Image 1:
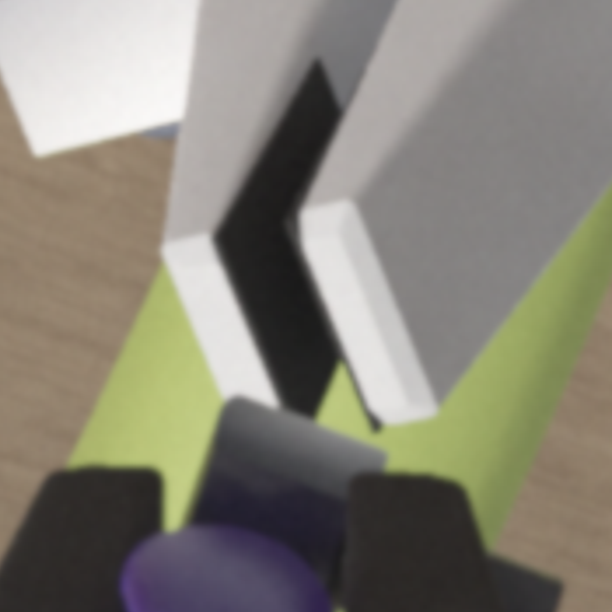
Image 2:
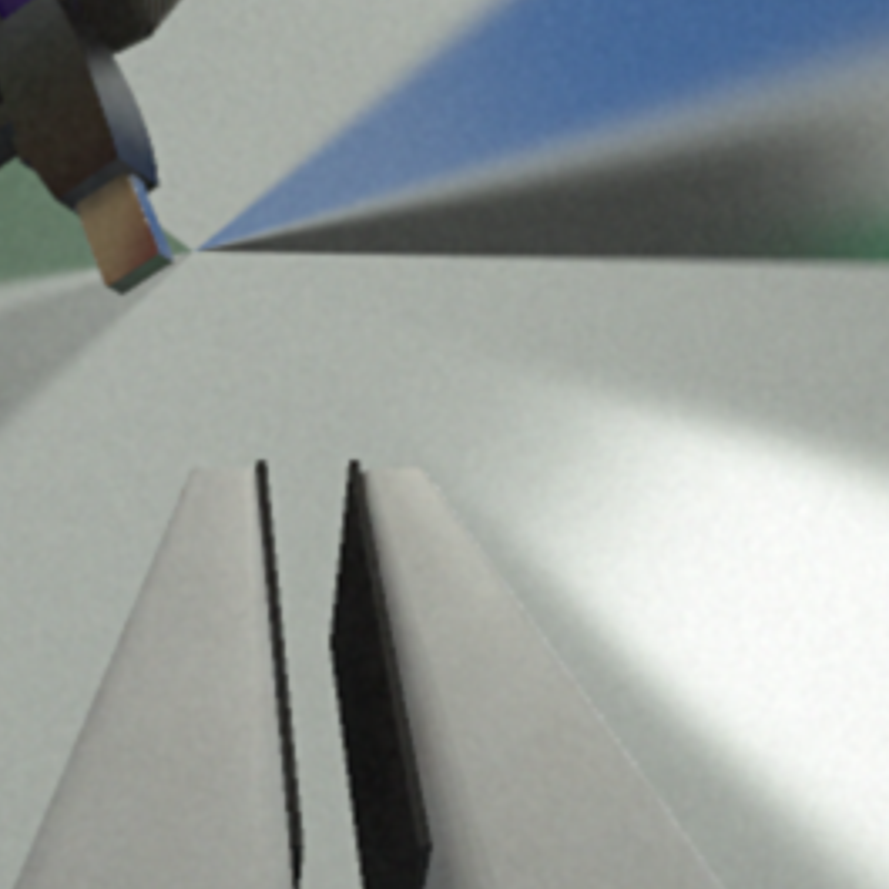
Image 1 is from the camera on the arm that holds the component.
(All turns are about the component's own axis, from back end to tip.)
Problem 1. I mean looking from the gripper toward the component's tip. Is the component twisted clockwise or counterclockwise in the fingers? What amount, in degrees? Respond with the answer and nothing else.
18.5° clockwise
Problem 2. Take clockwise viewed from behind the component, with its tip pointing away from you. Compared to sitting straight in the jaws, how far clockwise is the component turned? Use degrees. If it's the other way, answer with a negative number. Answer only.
18.5
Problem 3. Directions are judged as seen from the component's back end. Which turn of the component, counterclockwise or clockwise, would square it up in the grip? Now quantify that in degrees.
18.5° counterclockwise
